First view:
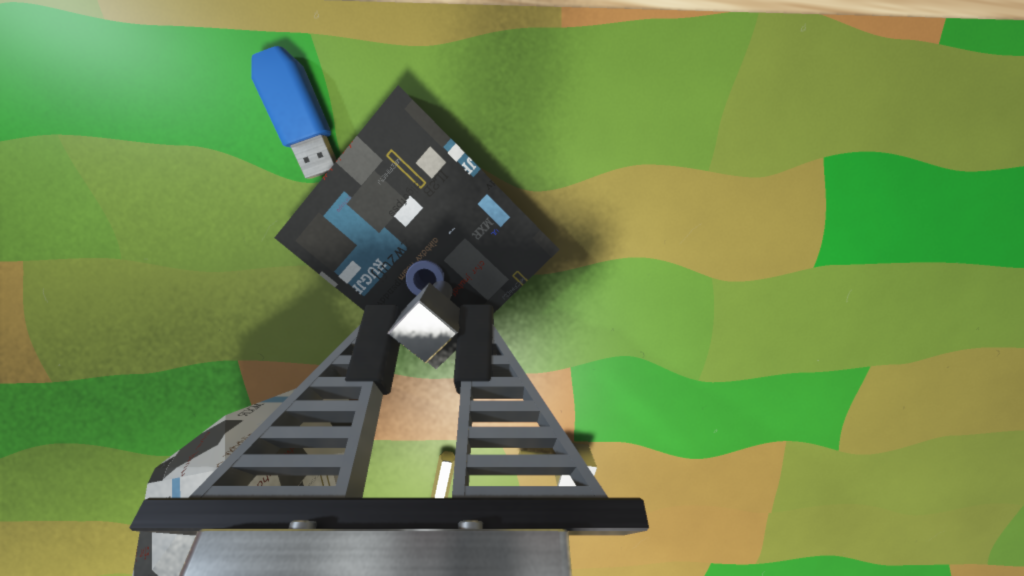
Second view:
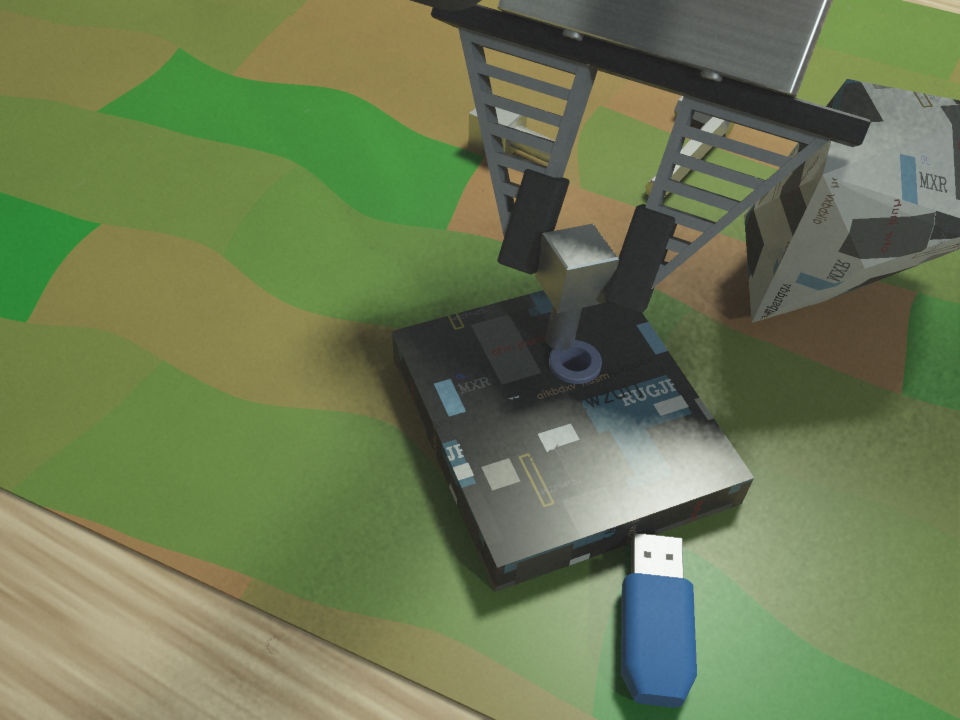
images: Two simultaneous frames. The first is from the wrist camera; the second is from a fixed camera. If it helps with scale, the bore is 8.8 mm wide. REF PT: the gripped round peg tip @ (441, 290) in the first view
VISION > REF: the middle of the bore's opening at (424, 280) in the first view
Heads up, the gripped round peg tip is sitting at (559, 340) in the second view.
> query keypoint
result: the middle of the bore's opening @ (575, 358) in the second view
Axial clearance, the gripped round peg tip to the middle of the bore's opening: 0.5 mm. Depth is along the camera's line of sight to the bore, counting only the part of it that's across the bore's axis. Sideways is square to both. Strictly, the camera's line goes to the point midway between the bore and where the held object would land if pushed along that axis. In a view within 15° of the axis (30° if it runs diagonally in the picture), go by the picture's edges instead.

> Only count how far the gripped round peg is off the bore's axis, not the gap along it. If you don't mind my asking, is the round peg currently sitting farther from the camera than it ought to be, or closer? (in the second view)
farther
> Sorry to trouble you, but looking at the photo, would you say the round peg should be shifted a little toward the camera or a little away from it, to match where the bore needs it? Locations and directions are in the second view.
toward
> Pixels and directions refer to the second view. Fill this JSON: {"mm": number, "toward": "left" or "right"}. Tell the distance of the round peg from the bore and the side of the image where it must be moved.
{"mm": 5.1, "toward": "right"}
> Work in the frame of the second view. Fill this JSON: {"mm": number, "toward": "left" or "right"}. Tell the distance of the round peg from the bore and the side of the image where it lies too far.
{"mm": 5.1, "toward": "left"}
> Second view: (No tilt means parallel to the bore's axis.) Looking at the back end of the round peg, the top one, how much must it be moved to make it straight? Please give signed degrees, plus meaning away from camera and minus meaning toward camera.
-3.8°
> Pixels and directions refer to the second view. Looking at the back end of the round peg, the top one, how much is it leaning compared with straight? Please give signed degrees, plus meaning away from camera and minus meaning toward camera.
+3.8°
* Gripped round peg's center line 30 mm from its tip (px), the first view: (425, 326)
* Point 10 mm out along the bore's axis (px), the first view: (419, 287)
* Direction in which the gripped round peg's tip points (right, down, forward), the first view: [0.00, -0.36, 0.93]
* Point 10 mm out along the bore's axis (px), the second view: (579, 334)
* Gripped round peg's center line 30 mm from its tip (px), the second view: (577, 258)
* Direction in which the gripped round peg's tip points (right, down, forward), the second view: [-0.09, 0.68, 0.73]
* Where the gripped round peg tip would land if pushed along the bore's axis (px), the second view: (559, 341)
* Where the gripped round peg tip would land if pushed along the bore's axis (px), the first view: (442, 290)
